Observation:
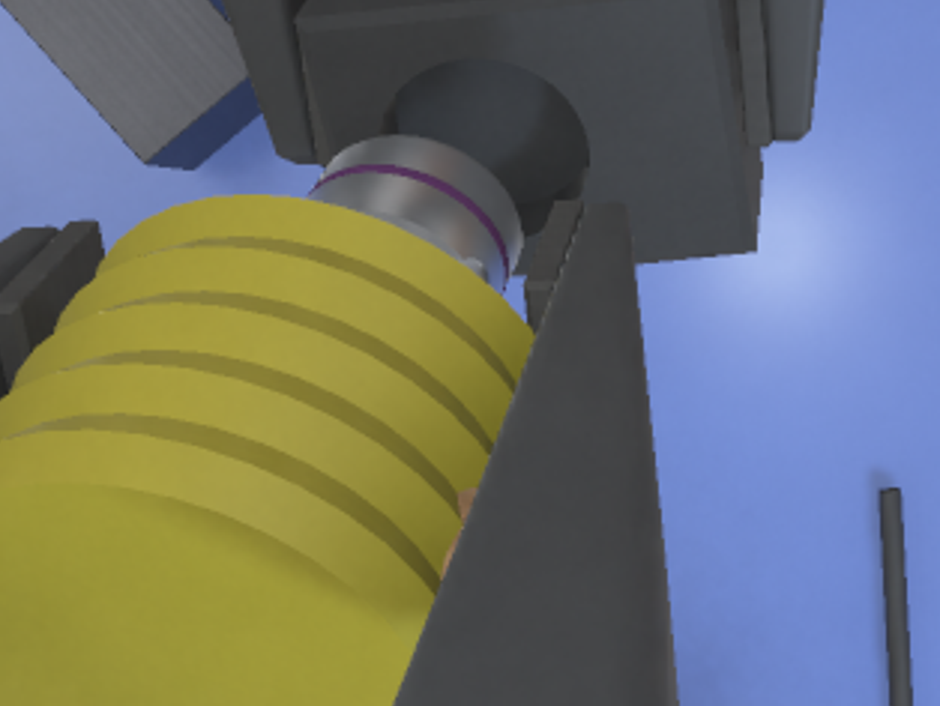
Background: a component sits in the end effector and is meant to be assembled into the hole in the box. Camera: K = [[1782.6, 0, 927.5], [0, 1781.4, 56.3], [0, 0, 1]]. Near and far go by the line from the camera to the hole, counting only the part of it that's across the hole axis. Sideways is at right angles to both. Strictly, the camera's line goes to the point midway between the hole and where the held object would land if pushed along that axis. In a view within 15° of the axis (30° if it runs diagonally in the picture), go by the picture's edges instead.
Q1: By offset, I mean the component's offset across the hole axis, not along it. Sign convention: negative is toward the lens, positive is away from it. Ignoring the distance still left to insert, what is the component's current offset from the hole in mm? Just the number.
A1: 2.7
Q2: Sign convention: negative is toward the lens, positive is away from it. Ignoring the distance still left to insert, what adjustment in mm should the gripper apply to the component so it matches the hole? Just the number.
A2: -2.7
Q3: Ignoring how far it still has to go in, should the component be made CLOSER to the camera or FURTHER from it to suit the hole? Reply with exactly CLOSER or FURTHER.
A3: CLOSER
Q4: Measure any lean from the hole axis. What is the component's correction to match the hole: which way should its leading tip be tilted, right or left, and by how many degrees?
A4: Left, 5 degrees
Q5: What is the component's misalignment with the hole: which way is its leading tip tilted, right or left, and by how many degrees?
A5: Right, 5 degrees
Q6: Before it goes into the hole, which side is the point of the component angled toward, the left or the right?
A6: It's angled toward the right.
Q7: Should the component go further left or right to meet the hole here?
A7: right
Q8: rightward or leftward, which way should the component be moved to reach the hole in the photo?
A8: rightward
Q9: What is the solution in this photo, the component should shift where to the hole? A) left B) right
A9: B
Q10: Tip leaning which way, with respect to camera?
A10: Toward the camera.
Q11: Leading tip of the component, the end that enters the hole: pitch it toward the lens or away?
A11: Away
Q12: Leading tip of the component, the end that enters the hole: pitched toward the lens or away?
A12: Toward the lens
